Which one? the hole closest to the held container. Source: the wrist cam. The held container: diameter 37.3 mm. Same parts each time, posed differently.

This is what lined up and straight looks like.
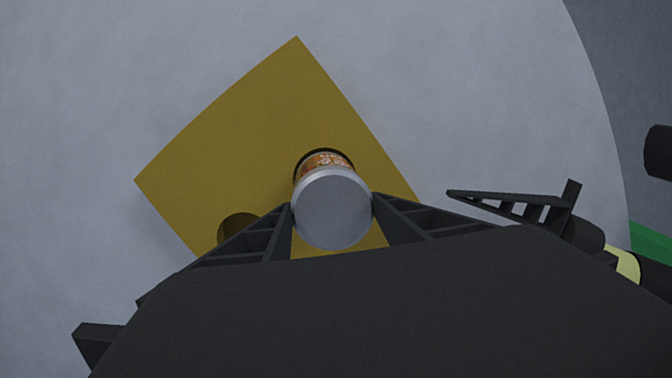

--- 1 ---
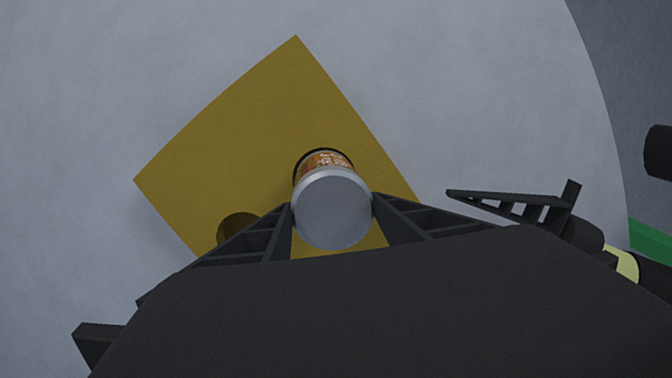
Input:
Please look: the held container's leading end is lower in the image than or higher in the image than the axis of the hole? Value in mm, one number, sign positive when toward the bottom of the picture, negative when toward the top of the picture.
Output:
-1
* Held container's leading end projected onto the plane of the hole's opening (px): x=324, y=178
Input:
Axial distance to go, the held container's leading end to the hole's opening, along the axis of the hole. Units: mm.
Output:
Hard to tell from nearly end-on: roughly 0 to 11 mm. A look from the side would help.

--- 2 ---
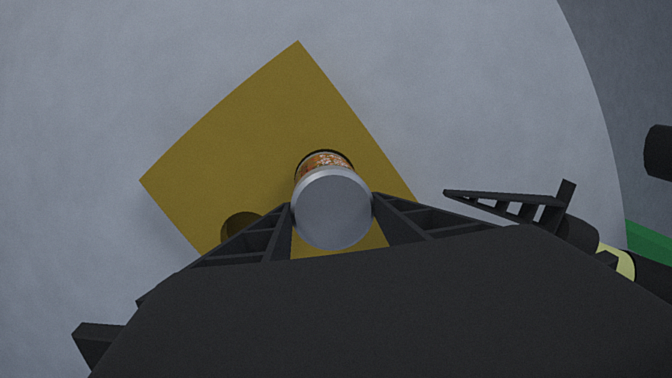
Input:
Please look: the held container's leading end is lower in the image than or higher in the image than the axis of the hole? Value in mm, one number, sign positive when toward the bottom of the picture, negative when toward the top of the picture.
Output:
-1
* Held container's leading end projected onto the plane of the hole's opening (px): x=324, y=177
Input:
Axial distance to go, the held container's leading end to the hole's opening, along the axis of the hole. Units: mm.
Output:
Hard to tell from nearly end-on: roughly 0 to 18 mm. A look from the side would help.

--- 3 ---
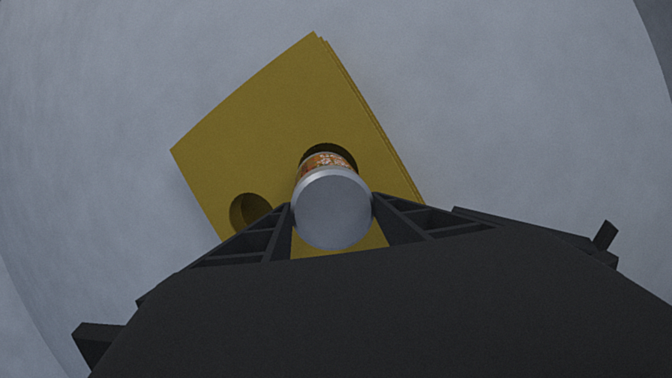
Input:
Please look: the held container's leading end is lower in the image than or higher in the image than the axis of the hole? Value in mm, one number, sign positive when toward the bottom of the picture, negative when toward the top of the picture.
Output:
+3
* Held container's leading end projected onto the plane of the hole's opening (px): x=327, y=178
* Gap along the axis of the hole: 6 mm

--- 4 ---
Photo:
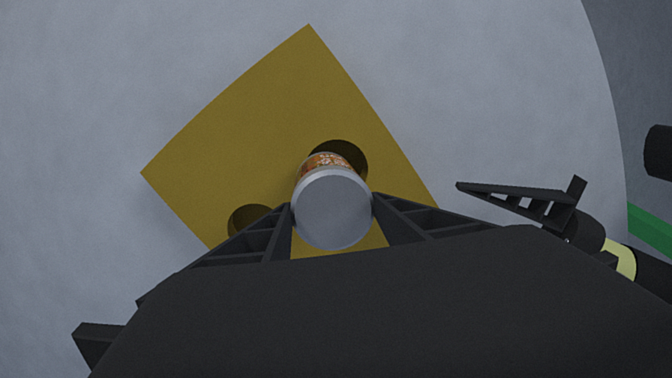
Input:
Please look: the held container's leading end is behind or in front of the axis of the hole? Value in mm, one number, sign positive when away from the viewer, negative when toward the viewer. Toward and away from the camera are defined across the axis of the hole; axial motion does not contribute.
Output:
+3
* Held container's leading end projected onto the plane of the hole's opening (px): x=324, y=179
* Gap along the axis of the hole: 3 mm

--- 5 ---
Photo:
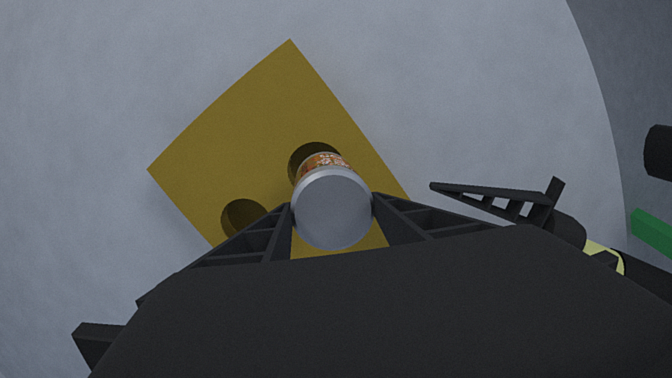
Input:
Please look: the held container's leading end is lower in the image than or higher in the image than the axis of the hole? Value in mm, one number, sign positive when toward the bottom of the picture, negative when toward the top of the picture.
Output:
0
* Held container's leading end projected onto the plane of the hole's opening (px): x=325, y=170
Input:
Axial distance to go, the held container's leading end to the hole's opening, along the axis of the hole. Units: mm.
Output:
Hard to tell from nearly end-on: roughly 11 to 34 mm. A look from the side would help.

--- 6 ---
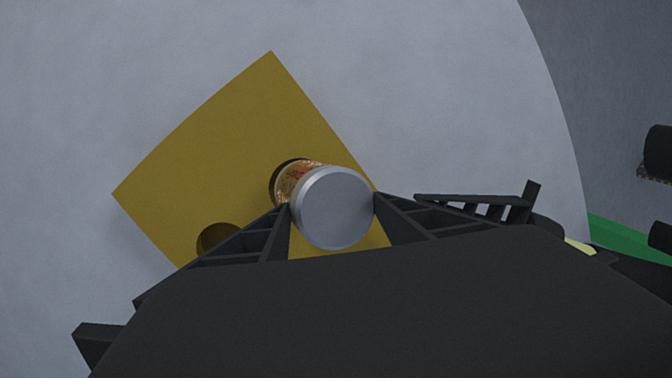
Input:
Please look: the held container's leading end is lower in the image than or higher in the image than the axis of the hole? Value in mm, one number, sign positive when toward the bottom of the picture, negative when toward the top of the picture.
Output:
-3
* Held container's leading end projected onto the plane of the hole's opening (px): x=300, y=184
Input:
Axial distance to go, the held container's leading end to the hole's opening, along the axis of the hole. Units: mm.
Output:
Hard to tell from nearly end-on: roughly 0 to 23 mm. A look from the side would help.

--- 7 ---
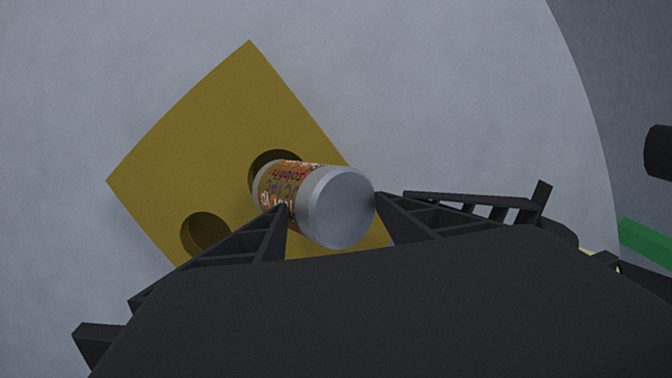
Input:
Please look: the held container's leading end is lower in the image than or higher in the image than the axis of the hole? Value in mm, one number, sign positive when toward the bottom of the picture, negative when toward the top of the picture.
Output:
+3
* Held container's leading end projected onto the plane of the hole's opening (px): x=281, y=184
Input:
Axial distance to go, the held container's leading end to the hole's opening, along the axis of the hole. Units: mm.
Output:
Hard to tell from nearly end-on: roughly 1 to 24 mm. A look from the side would help.
